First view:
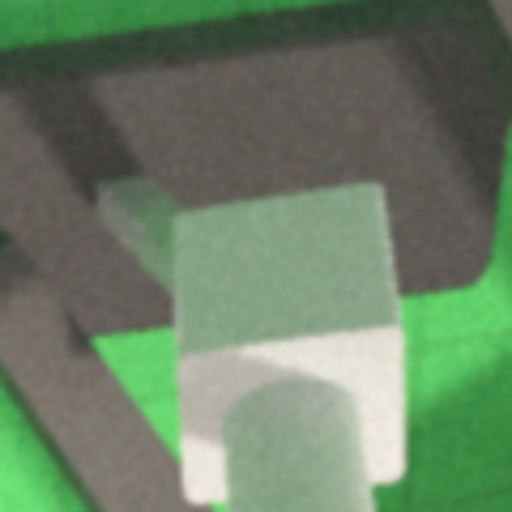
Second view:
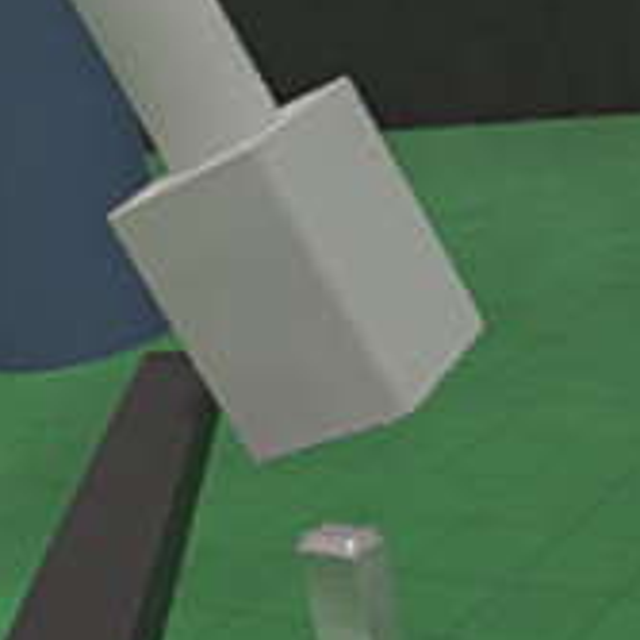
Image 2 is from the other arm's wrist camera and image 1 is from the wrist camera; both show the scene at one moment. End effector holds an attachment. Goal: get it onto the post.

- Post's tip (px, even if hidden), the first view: (288, 360)

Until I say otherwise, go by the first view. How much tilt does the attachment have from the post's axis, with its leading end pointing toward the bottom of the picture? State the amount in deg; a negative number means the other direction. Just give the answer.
-14

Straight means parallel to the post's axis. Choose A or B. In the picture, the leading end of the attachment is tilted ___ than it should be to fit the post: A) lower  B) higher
B

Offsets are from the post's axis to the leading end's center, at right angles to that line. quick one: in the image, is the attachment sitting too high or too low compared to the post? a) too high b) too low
a

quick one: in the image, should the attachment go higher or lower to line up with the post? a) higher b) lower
b
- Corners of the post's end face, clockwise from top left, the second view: (298, 536), (326, 518), (377, 525), (350, 543)

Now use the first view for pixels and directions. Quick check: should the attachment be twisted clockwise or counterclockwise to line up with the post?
clockwise

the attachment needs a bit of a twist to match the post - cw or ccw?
cw
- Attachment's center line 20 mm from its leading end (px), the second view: (247, 181)
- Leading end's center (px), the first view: (276, 271)
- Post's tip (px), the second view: (338, 531)
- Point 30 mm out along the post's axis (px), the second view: (259, 138)

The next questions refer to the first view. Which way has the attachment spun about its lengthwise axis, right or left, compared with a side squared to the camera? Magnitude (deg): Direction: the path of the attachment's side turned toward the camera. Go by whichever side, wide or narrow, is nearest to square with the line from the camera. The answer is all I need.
Right, 3°
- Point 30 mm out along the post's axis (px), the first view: (412, 483)
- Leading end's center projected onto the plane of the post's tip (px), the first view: (252, 249)
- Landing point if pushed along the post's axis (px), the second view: (385, 470)

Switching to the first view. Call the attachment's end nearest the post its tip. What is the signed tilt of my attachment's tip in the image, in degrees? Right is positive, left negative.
13°

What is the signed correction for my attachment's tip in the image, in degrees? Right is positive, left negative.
-13°
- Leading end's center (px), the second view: (371, 395)
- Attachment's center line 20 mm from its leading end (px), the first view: (288, 396)
